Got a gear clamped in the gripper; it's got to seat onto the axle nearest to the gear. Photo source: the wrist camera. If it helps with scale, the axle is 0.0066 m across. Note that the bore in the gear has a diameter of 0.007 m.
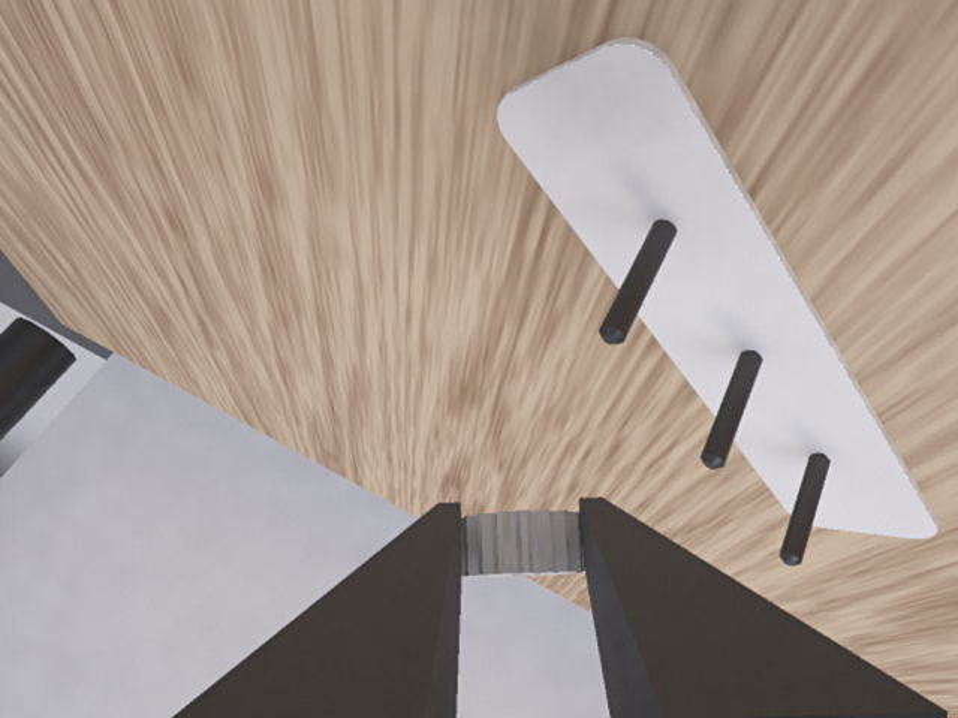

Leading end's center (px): (520, 516)
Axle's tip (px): (609, 340)
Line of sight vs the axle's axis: 57°
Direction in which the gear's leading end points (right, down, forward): [-0.03, -0.95, 0.31]
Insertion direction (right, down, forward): [0.46, -0.77, 0.45]
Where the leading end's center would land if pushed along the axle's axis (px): (609, 337)
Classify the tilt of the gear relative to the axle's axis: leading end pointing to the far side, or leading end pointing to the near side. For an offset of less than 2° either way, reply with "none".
Near side
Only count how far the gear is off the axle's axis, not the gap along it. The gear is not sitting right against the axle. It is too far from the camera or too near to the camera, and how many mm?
Too near to the camera, by 1.2 mm.
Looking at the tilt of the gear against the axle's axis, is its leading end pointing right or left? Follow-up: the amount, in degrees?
Left, 30°
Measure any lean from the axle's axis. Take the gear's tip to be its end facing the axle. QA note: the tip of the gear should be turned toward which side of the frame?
Right
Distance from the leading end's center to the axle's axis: 1.2 mm
